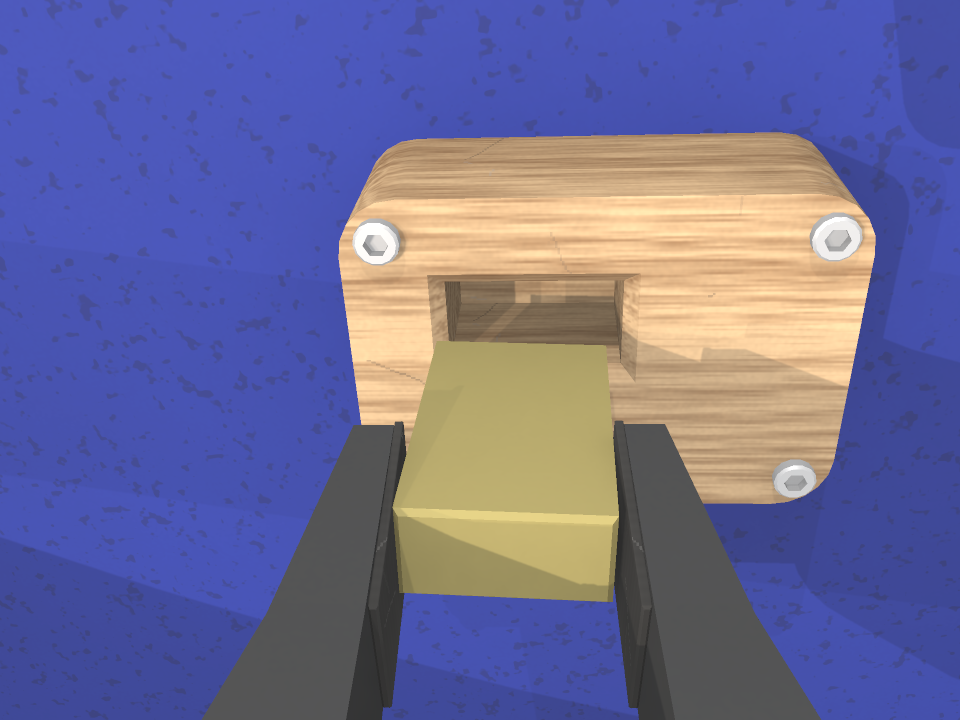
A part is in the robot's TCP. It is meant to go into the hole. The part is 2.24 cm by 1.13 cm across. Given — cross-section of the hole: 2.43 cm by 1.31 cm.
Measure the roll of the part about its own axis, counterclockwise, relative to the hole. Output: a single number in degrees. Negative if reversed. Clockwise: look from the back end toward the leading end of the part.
-1.5
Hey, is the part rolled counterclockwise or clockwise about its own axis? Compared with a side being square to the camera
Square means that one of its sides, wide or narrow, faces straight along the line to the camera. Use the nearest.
Counterclockwise
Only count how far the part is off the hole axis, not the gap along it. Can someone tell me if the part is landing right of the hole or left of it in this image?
It's landing left of it.
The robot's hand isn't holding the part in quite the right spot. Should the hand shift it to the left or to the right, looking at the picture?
It should shift it to the right.
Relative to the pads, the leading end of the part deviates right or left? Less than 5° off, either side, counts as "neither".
neither
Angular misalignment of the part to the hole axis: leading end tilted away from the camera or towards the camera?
Away
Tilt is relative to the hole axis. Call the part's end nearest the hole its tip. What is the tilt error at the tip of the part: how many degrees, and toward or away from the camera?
2.8° away from the camera
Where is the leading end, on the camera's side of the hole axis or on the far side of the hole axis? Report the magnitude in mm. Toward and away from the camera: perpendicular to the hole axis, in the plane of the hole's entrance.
Far side, 5.0 mm
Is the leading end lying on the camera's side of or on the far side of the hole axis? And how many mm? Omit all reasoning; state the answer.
Far side, 5.0 mm
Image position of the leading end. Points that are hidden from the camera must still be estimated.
[520, 377]
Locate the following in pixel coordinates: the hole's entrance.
[534, 330]
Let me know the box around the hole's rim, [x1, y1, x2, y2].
[443, 287, 625, 370]
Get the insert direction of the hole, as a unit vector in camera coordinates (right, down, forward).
[0.06, -0.53, 0.85]
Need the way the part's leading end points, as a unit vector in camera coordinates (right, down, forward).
[0.07, -0.49, 0.87]
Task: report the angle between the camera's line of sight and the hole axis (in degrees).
29.7°
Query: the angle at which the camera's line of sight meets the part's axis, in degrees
29.9°
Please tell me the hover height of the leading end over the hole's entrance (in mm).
4.3 mm
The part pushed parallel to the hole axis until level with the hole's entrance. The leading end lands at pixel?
[521, 361]
